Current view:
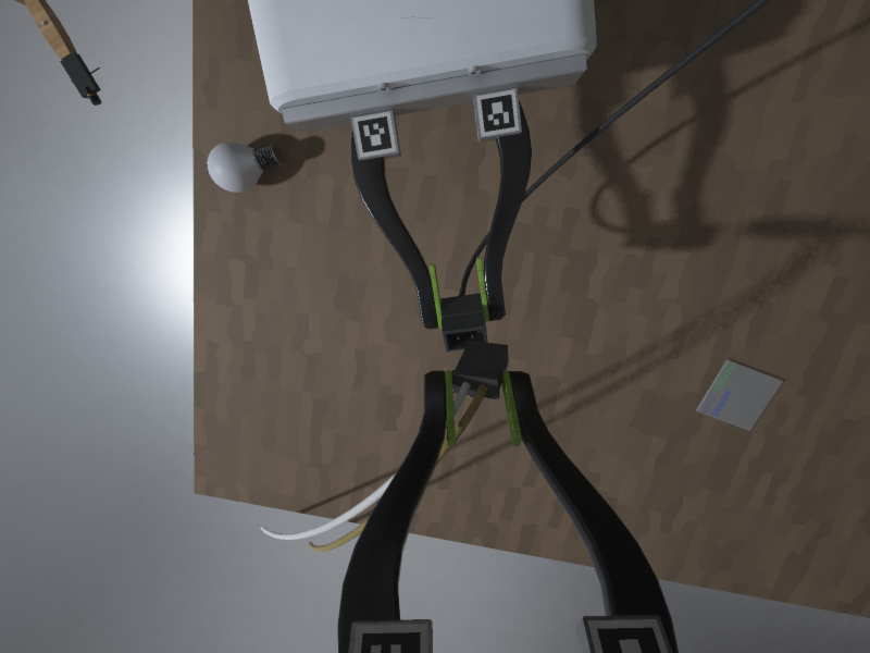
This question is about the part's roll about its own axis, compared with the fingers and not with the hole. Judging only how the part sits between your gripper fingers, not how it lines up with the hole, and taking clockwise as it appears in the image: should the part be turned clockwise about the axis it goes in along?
Yes
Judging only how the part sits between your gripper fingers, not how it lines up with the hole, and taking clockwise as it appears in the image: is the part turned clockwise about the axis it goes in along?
No
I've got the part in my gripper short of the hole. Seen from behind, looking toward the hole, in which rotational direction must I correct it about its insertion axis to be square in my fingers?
Clockwise
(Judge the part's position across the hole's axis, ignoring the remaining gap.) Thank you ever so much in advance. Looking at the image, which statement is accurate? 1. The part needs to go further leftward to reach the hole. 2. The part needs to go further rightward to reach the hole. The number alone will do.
1
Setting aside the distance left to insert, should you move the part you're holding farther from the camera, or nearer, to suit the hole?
Farther
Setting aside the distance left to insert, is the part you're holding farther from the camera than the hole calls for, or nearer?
Nearer
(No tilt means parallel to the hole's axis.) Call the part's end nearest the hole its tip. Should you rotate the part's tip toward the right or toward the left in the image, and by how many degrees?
Toward the left, 20°
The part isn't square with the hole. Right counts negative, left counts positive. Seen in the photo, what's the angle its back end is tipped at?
20°
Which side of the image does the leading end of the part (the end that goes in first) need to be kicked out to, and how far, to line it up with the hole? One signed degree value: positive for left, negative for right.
20°
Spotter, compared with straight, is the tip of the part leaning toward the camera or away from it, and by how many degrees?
Away from the camera, 7°
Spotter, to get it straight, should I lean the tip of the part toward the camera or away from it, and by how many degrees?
Toward the camera, 7°
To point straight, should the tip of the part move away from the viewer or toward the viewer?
toward
